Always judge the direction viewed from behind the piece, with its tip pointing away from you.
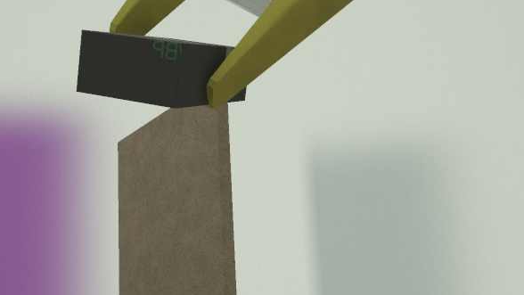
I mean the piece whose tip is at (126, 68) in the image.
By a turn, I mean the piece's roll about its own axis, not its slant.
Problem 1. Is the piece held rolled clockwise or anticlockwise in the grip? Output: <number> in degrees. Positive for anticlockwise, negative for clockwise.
-19

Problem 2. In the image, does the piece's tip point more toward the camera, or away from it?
Toward
